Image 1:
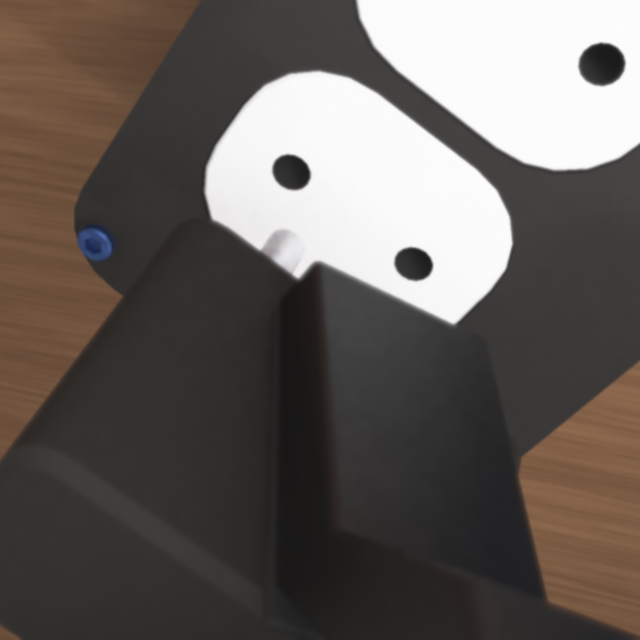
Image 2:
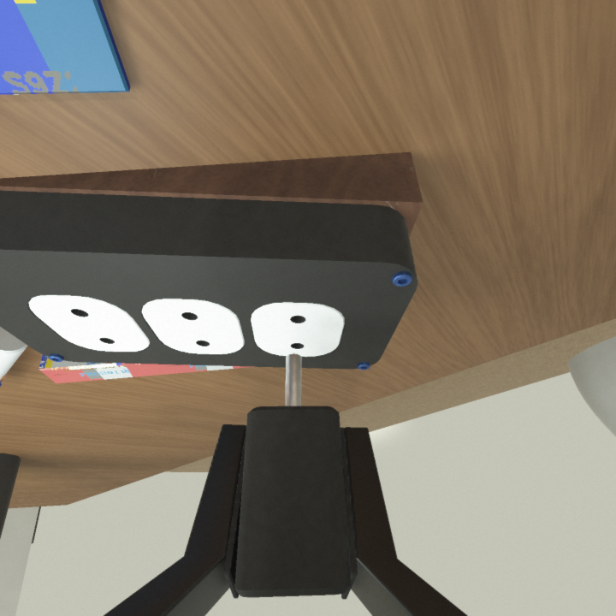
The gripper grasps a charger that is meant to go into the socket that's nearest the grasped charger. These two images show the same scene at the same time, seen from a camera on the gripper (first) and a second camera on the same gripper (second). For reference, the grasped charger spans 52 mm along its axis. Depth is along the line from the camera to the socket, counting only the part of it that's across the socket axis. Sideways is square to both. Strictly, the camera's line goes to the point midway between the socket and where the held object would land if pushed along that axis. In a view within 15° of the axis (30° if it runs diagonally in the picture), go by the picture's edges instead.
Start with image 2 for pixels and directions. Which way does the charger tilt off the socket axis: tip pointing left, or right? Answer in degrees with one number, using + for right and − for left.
-1.8
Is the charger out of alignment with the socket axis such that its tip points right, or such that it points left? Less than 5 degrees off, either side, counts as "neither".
neither
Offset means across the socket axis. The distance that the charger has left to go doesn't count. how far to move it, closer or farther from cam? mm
farther, 4 mm
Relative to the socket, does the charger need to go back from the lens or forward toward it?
Back from the lens, 4 mm.
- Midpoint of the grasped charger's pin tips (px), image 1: [354, 293]
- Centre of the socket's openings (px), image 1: [353, 218]
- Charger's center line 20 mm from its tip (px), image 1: [304, 403]
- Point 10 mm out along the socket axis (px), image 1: [332, 259]
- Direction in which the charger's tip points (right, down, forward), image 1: [0.29, -0.55, 0.79]
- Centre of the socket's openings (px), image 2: [297, 333]
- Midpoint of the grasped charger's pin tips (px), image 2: [293, 368]
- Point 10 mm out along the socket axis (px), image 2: [296, 360]
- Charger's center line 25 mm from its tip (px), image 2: [293, 455]
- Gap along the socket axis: 14 mm
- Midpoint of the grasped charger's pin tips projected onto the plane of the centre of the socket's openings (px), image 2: [295, 328]
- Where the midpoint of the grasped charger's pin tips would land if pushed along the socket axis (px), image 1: [381, 232]
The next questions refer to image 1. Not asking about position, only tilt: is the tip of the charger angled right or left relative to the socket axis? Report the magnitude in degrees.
0.3 degrees right
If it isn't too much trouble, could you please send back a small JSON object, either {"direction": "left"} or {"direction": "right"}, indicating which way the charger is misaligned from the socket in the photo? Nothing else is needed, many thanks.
{"direction": "right"}
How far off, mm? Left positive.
-4 mm
